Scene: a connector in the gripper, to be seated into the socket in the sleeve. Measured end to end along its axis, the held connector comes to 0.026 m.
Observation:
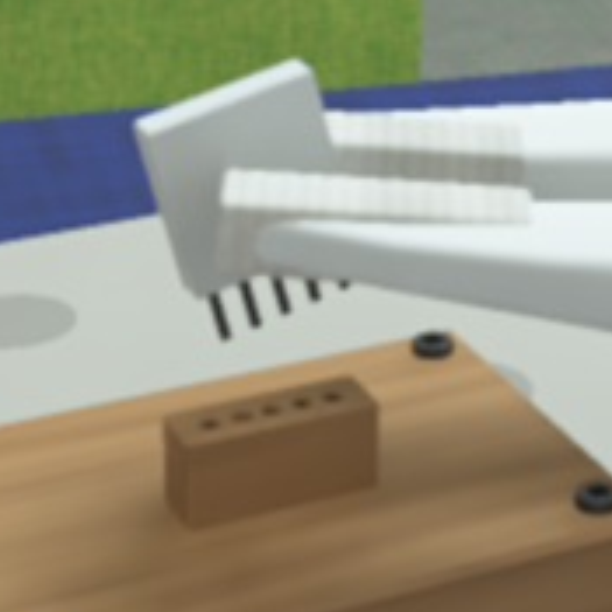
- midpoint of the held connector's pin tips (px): (286, 312)
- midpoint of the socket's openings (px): (271, 409)
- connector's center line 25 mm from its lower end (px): (224, 102)
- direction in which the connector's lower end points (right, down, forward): [0.19, 0.90, 0.40]
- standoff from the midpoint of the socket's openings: 0.010 m
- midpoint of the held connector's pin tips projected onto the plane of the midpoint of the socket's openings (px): (287, 394)
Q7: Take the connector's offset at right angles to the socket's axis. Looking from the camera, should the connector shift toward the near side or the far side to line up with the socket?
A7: Near side
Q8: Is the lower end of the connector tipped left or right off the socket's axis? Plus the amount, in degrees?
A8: right, 13.9°
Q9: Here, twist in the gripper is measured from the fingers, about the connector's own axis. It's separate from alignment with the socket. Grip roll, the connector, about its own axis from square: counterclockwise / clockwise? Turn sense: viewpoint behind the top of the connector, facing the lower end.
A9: counterclockwise
